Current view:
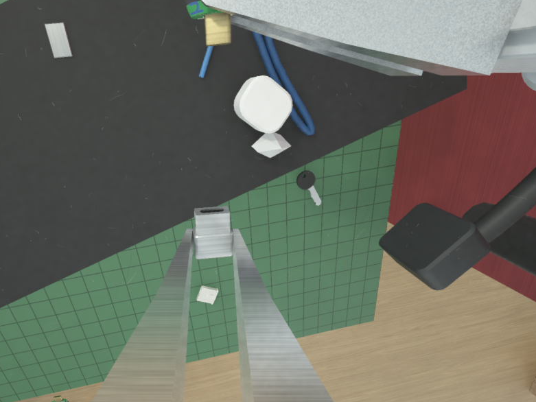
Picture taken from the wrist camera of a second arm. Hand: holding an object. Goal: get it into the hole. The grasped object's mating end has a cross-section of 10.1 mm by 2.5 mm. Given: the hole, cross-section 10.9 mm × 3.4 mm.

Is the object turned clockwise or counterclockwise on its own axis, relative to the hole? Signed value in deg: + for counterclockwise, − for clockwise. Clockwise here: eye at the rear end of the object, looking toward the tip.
-20

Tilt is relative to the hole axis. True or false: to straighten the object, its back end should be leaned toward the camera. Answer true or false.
true

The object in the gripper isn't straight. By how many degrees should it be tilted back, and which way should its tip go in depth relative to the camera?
7°, tip away from the camera

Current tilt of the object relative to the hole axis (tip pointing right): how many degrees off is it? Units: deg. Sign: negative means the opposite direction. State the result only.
2

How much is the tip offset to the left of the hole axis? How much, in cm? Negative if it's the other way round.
-0.40

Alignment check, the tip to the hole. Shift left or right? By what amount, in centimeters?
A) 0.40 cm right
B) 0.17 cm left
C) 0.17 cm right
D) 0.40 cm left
D
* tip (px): (218,44)
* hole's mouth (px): (211,210)
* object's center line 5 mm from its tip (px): (217,29)
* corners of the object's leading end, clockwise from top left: (205,45), (229,42), (231,43), (207,46)
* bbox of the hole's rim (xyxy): [200, 208, 222, 212]
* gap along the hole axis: 6.86 cm
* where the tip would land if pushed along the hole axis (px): (220,210)
